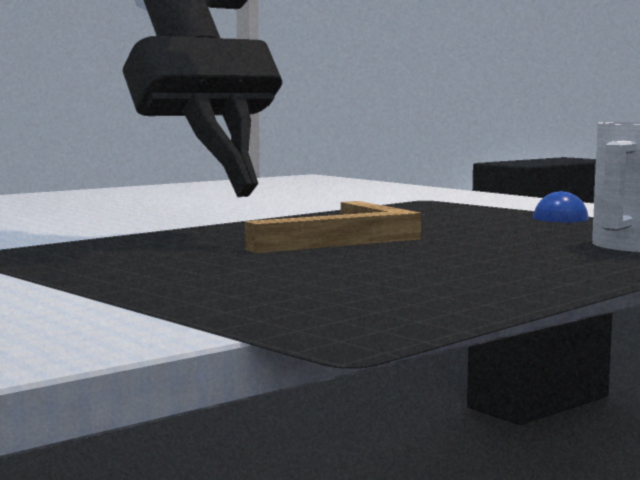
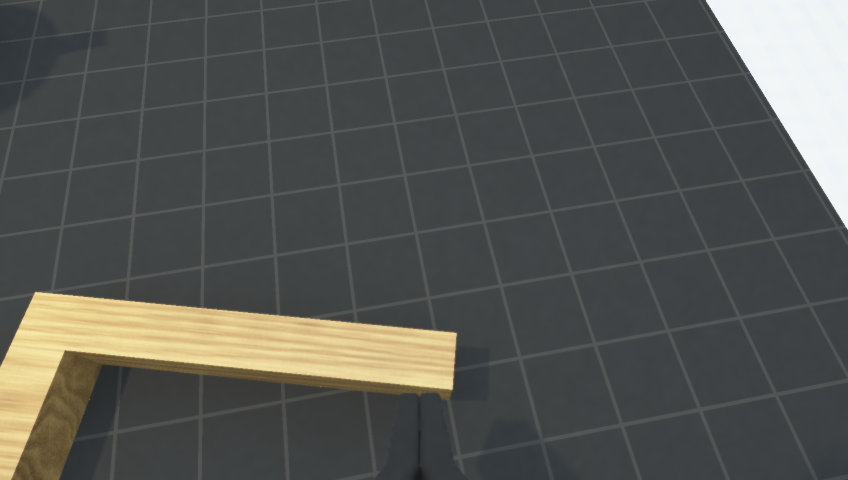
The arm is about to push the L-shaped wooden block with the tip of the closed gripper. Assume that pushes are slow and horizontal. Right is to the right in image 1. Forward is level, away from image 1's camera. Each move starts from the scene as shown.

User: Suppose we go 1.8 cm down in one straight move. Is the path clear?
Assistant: Yes

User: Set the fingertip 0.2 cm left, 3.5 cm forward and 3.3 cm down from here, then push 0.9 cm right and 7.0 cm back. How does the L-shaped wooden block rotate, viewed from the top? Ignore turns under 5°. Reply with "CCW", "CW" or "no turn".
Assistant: CCW

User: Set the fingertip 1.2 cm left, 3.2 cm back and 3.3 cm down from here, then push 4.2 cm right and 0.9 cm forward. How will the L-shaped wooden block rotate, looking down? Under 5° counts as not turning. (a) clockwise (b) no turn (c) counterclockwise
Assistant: c

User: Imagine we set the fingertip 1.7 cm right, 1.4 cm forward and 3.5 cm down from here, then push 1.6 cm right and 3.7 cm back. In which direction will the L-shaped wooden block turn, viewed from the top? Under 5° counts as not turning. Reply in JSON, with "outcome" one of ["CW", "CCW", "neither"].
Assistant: {"outcome": "CCW"}
